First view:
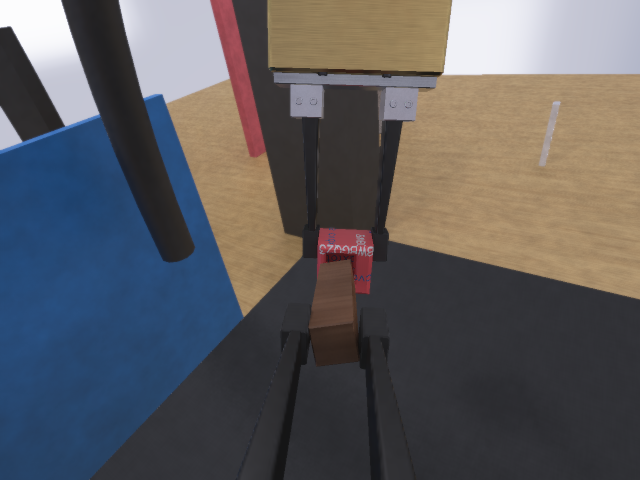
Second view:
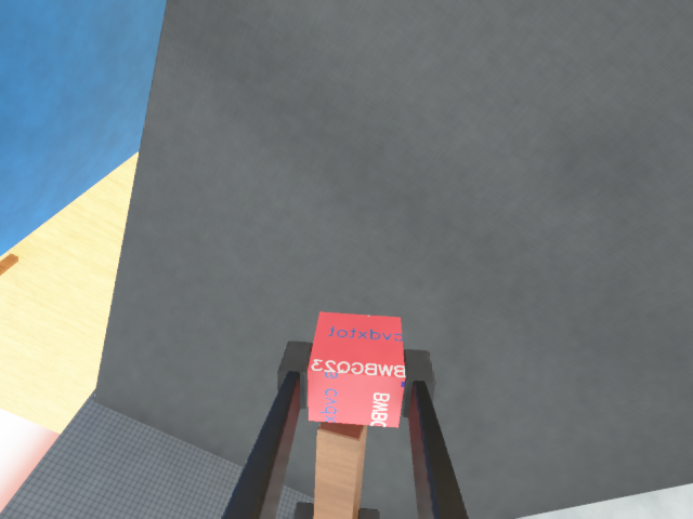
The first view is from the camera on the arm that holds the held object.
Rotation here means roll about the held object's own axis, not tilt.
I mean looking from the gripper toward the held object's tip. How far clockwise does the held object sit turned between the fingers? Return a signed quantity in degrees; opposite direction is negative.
-12.3
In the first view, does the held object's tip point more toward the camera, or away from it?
Away
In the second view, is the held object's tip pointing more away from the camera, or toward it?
Toward
